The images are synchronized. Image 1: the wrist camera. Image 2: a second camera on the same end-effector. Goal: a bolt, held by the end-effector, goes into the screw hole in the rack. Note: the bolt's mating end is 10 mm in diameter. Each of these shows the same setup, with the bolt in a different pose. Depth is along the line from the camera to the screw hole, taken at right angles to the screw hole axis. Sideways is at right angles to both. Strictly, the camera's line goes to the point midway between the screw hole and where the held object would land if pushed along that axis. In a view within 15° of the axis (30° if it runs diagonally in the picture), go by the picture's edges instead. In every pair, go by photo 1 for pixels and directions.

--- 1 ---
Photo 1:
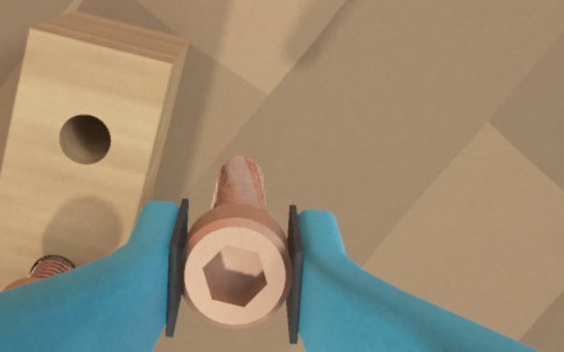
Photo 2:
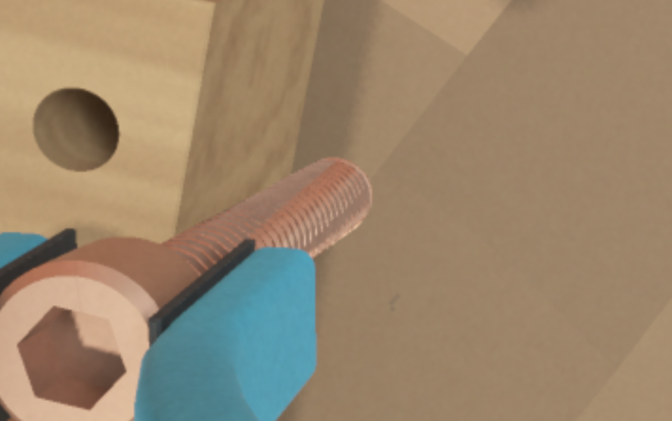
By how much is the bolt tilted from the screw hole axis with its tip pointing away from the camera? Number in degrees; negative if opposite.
+5

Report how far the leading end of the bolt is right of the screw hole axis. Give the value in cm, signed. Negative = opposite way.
+3.41

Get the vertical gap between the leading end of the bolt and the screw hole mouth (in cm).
0.09 cm

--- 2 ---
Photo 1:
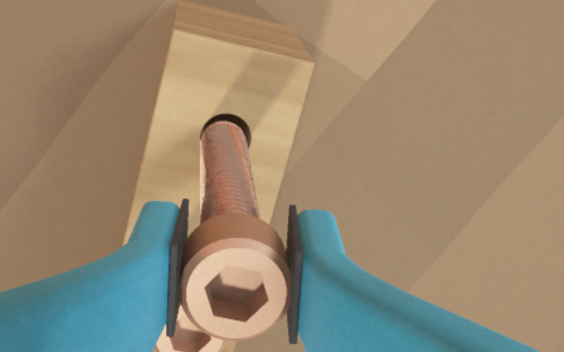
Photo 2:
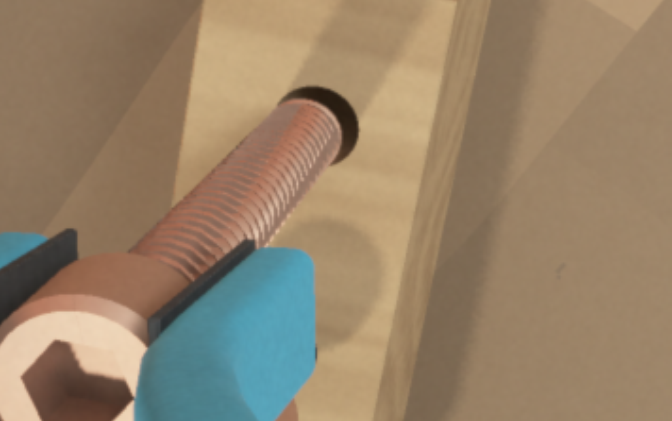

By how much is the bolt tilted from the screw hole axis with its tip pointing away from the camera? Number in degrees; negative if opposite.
0

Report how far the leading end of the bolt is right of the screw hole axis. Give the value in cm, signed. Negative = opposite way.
-0.06

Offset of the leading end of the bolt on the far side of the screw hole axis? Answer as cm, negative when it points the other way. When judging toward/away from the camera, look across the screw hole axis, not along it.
-0.01

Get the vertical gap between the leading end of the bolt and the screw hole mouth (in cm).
0.31 cm

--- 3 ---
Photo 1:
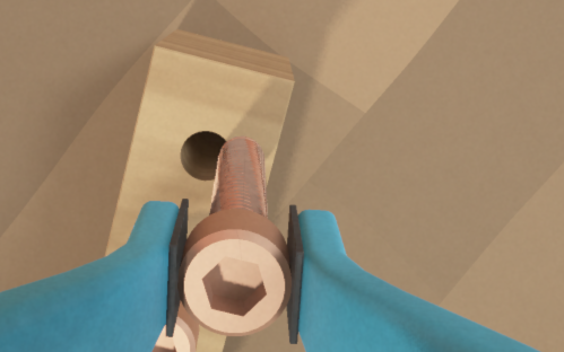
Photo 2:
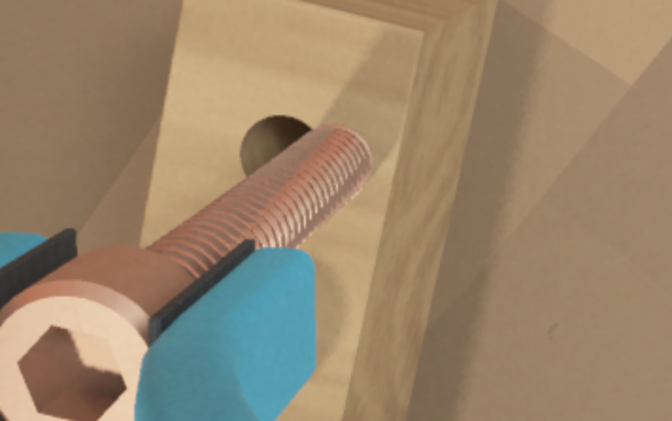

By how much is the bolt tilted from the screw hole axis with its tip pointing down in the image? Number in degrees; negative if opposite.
-1

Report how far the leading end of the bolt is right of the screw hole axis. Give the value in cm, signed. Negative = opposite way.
+0.79

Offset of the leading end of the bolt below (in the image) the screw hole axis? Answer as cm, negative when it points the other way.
-0.02

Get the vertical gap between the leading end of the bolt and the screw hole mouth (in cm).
0.21 cm
